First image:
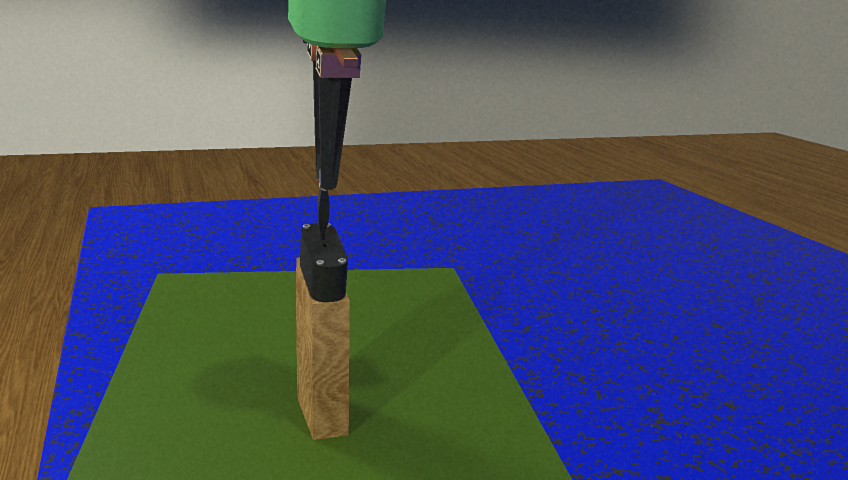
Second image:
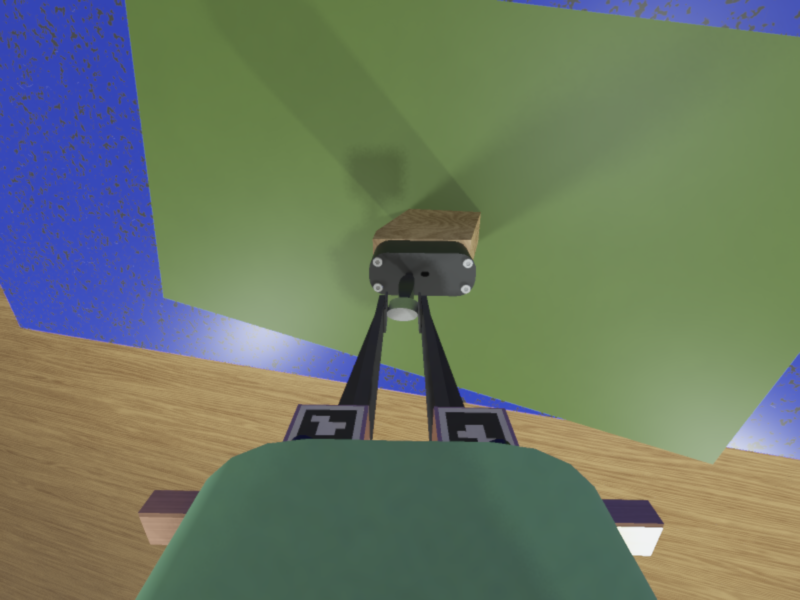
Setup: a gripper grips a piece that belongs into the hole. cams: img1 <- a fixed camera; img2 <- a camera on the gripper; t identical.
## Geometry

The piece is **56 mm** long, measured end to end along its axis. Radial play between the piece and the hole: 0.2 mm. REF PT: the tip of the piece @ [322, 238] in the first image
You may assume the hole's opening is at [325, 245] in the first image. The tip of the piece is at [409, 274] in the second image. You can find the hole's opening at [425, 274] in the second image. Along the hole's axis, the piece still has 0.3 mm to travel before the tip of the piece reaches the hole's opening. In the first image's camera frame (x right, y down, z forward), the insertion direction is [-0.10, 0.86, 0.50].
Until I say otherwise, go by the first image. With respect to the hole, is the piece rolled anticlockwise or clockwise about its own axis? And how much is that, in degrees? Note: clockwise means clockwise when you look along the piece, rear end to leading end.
Unclear from this view: probably between 14.0° clockwise and 16.0° anticlockwise. A closer look or another angle would help.
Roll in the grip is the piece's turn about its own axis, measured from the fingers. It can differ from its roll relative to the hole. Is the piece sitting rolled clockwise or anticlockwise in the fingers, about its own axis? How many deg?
Unclear from this view: probably between 23.0° clockwise and 8.0° anticlockwise. I'd look again from closer, or from another side.
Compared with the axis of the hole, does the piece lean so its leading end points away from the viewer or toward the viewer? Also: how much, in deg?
Toward, 3.0°
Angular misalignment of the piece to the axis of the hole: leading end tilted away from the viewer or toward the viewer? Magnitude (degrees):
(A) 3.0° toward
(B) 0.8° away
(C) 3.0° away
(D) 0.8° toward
A
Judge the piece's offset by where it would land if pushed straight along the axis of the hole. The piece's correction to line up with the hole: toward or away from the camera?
Toward
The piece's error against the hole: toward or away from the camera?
Away
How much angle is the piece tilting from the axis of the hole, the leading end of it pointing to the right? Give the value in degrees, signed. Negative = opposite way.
0.8
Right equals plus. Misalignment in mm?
-2.6 mm
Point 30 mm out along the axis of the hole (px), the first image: [327, 210]
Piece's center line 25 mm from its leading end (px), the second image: [406, 289]
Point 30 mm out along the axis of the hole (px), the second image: [426, 292]
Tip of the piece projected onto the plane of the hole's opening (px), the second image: [409, 274]
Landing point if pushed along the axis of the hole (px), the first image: [322, 238]
